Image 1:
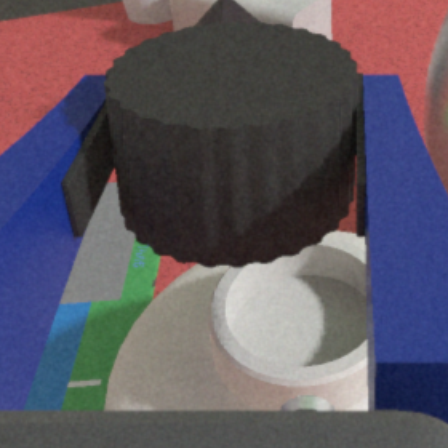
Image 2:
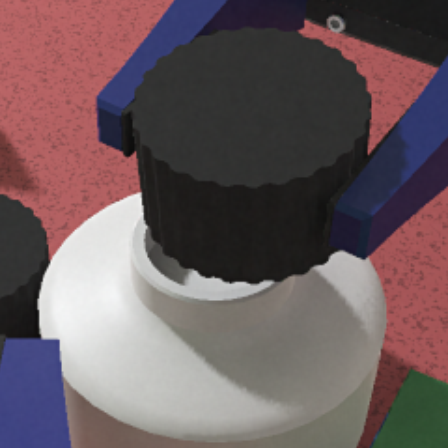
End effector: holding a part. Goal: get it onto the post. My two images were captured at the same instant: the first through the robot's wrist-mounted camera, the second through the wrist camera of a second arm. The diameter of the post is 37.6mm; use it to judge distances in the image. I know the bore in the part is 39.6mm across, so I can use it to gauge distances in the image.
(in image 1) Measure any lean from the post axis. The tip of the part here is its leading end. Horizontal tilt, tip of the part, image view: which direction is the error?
Left
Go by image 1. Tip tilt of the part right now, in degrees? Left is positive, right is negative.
+2°
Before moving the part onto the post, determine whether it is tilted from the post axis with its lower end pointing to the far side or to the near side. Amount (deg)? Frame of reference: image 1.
near side, 5°
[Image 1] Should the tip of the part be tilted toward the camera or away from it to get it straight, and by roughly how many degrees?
Away from the camera, 5°
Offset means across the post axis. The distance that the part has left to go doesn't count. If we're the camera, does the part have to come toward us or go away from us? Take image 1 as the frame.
toward us
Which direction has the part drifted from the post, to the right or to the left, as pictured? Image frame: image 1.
It has drifted to the left.
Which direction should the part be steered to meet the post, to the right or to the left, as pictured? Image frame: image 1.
It should be steered to the right.
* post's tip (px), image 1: (304, 299)
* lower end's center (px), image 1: (239, 190)
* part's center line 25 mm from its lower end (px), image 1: (234, 71)
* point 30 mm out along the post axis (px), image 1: (299, 178)
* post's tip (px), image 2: (213, 240)
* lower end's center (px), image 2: (250, 200)
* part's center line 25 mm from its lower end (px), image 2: (250, 105)
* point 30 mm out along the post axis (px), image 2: (217, 134)
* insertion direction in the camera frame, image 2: [0.03, 0.67, 0.74]
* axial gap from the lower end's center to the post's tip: 22.5 mm
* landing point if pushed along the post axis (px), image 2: (245, 277)
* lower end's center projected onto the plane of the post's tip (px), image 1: (248, 277)
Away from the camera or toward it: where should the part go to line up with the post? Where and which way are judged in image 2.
Away from it
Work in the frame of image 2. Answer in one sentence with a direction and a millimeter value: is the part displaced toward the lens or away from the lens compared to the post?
It is displaced 10.9 mm toward the lens.
